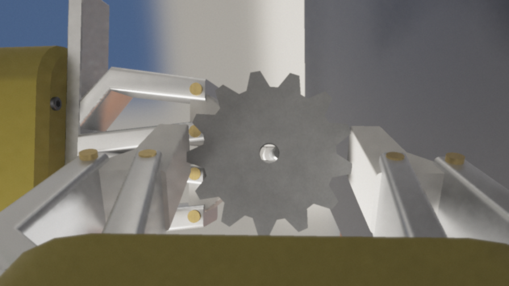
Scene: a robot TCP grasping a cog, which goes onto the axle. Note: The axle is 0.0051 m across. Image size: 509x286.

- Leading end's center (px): (269, 153)
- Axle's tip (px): (279, 153)
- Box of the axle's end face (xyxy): [273, 147, 285, 158]
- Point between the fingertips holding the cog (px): (268, 150)
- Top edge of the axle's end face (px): (279, 147)
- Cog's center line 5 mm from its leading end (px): (269, 153)
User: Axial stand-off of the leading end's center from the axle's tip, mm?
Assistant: Hard to tell when looking along the axis: about 0 to 12 mm. A side view would help.
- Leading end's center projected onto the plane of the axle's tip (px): (269, 153)
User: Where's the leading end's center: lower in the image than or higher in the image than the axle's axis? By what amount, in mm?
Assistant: 0.2 mm lower
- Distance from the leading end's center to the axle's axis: 3.6 mm
